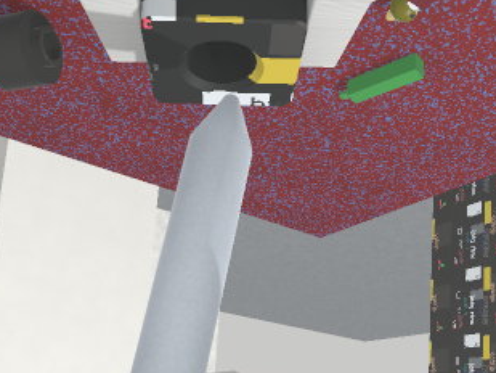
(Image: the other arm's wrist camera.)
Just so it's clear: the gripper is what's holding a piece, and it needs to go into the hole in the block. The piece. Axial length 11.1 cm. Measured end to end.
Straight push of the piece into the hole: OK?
Not yet. Swing the piece's tail end 10° right and 9° away from the camera, pivoting on its tip. Move the piece 2 mm left and 3 mm away from the camera. Then slide it straight in.

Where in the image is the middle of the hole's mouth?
(221, 68)

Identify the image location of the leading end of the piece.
(231, 99)

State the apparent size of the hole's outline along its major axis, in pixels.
71 px

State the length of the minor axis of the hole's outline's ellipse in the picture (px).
44 px

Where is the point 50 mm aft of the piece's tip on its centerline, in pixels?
(184, 305)

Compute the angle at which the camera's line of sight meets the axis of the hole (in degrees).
56°

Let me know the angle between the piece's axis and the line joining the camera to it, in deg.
51°

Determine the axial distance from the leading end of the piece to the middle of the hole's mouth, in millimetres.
9 mm

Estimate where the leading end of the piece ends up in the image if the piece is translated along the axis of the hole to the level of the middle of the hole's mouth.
(232, 60)
